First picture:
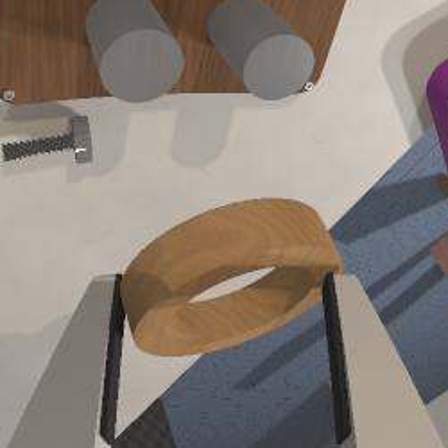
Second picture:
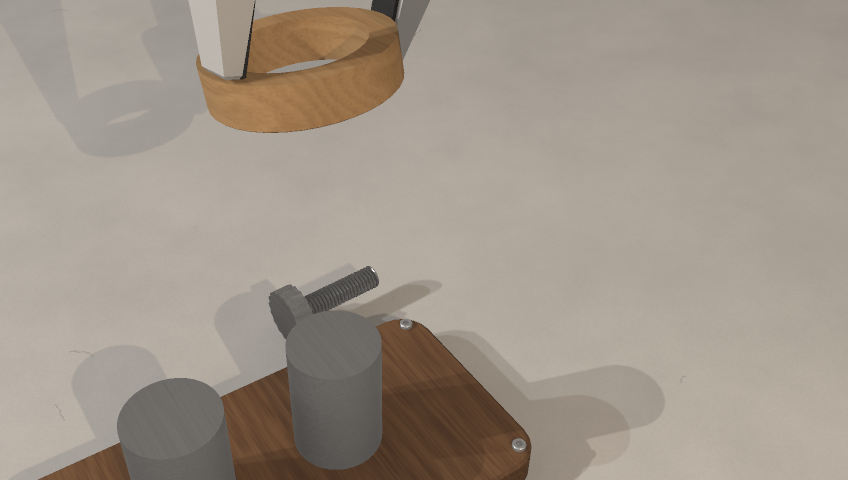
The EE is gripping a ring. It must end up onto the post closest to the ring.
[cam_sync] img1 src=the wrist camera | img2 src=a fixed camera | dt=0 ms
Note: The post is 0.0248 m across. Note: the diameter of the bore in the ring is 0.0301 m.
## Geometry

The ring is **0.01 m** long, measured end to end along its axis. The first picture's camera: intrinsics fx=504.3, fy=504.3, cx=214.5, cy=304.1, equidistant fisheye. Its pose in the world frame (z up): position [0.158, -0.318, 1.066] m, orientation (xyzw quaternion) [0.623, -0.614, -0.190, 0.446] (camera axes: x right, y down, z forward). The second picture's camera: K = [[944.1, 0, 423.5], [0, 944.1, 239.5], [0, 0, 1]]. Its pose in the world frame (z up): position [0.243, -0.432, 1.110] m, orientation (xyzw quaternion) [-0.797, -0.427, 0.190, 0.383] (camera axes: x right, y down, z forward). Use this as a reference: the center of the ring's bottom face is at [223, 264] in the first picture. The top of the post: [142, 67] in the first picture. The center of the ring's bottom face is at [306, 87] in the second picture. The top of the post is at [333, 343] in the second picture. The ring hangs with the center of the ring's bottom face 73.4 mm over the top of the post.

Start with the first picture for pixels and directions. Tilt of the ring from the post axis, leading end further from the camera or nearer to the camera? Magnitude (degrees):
nearer, 10°
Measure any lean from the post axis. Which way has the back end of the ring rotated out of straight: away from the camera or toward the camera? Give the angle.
Away from the camera, 10°
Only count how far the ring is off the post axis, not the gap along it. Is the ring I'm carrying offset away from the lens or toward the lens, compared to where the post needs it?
It's offset away from the lens.
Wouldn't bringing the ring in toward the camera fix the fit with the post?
Yes
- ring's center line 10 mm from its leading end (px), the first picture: [241, 309]
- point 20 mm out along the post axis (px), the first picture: [158, 101]
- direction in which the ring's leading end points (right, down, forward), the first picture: [-0.33, -0.87, 0.37]
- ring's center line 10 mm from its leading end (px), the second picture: [297, 43]
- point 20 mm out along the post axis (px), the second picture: [330, 286]
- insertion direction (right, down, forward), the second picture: [-0.02, 0.77, 0.63]
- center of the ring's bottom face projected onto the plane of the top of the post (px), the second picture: [322, 333]
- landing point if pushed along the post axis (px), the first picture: [143, 81]
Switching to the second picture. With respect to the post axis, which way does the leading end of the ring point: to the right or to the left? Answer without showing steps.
right
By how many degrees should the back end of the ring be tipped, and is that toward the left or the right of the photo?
7°, toward the right.
